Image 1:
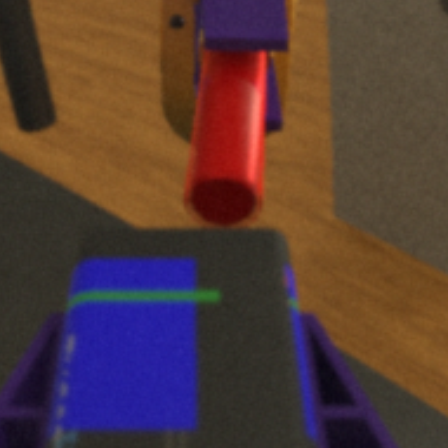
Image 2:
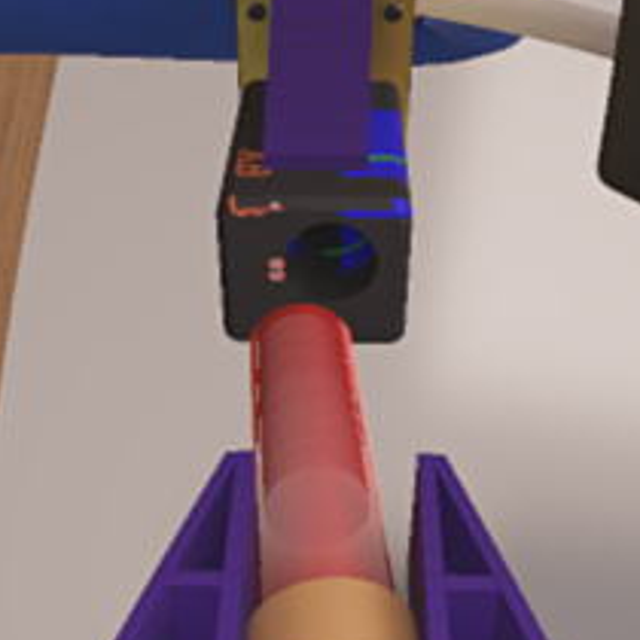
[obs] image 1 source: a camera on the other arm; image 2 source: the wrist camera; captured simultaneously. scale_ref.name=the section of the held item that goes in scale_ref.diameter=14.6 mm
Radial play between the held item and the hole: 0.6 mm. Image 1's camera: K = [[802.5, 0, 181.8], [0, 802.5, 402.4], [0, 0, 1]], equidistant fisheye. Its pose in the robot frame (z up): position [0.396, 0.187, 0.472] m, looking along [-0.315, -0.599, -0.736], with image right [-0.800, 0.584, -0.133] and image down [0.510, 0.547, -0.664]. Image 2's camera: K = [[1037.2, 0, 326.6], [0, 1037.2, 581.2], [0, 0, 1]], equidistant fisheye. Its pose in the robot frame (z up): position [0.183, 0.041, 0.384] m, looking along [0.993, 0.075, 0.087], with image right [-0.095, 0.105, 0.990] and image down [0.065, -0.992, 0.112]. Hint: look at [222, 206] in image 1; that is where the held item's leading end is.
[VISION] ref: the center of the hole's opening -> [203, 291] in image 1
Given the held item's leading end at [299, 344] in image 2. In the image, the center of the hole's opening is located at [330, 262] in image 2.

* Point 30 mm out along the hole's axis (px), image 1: [201, 184]
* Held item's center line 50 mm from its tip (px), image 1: [233, 70]
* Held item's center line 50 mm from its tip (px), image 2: [325, 590]
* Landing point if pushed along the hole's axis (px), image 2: [306, 242]
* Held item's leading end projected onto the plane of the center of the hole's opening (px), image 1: [228, 311]
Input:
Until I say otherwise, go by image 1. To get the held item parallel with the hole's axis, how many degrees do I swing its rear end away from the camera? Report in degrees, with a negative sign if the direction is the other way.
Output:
+5
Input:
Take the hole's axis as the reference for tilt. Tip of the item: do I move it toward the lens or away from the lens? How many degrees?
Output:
Toward the lens, 5°
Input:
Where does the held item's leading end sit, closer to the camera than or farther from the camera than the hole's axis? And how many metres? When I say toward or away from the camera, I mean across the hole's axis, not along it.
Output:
Farther, 0.0043 m
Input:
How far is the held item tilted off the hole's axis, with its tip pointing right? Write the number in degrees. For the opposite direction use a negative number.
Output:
-5
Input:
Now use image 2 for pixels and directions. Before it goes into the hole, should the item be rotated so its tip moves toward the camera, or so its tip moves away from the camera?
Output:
It should be rotated so its tip moves toward the camera.
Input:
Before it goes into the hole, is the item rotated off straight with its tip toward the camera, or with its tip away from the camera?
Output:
It's rotated with its tip away from the camera.
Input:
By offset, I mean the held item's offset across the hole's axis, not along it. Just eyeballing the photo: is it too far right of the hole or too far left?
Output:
It's too far left.
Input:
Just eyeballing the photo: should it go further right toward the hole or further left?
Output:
It should go further right.
